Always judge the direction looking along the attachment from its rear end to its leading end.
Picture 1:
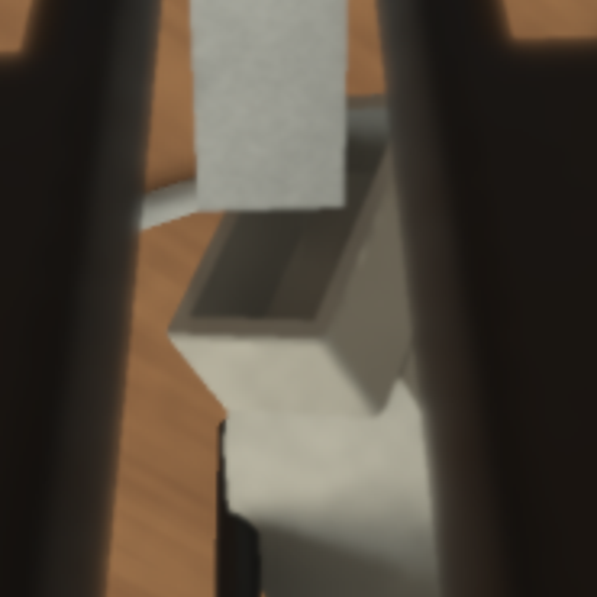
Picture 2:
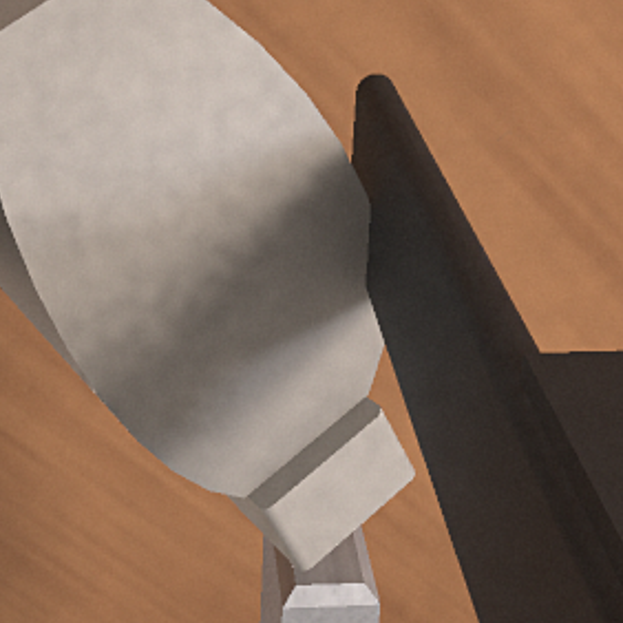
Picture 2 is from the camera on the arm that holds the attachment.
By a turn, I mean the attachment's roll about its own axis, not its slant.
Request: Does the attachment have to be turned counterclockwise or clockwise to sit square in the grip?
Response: Clockwise
